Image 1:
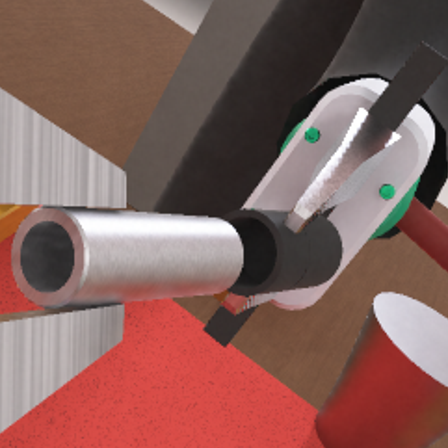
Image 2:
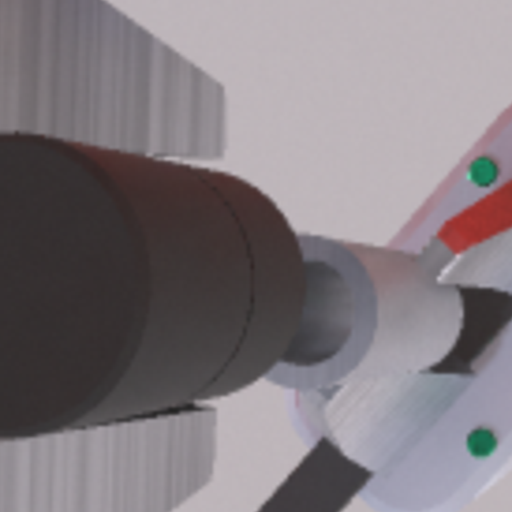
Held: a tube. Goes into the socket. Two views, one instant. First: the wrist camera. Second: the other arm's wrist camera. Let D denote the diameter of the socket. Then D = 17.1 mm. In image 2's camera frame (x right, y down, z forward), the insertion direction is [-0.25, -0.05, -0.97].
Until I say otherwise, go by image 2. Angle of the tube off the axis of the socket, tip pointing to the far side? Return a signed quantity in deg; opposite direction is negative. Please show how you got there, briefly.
Tip at [302, 311]
30 mm back along its center line: [370, 312]
If it were straight, that would be at [372, 307]
The difference has a component of 1.9 px to the far side
At about 7.98 px/mm, that's 1.9 / 7.98 = 0.2 mm
Its back end leans asin(0.2 / 30) = 0° that way
Final answer: 0
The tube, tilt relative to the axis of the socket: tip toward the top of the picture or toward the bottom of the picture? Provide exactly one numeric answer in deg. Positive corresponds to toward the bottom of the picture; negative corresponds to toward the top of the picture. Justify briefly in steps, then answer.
Tip at [302, 311]
30 mm back along its center line: [370, 312]
If it were straight, that would be at [372, 307]
The difference has a component of 4.9 px toward the bottom of the picture
At about 8.24 px/mm, that's 4.9 / 8.24 = 0.6 mm
Its back end leans asin(0.6 / 30) = 1° that way, so its tip points toward the top of the picture
Final answer: -1
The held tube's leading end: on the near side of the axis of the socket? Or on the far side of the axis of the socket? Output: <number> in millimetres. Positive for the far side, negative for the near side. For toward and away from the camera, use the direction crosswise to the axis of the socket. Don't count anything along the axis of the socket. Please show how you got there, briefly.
Image 2: tip at [302, 311], socket at [195, 284]
Image 1: tip at [209, 255], socket at [244, 252]
Let g be the gap along the axis, d the offset away from image 2's camera, and s the offset downward in image 2
s ≈ 3.0 mm
In image 2 it looks 11.1 mm out along the axis: 0.35 g - 0.94 d + 0.03 s = 11.1
In image 1 it looks 7.2 mm out along the axis: 0.48 g + 0.58 d - 0.65 s = 7.2
Solving: g = 22.9 mm, d = -3.2 mm
Final answer: -3.2
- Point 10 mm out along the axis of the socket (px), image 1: [223, 253]
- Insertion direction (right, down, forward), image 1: [0.52, 0.01, 0.86]
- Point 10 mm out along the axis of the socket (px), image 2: [231, 283]
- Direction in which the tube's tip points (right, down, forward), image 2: [-0.24, -0.07, -0.97]
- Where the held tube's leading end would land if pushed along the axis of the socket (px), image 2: [229, 316]
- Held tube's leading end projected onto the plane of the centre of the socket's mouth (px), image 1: [260, 253]
